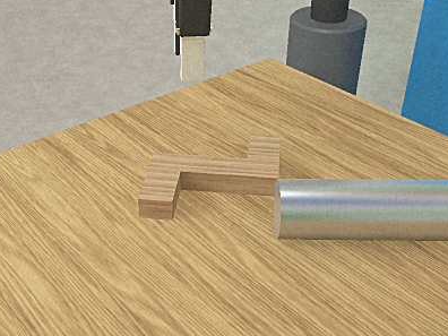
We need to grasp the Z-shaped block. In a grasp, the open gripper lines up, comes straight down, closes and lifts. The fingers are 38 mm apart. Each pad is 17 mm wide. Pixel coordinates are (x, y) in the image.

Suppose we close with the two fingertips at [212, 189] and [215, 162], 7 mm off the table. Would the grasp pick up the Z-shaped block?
Yes.
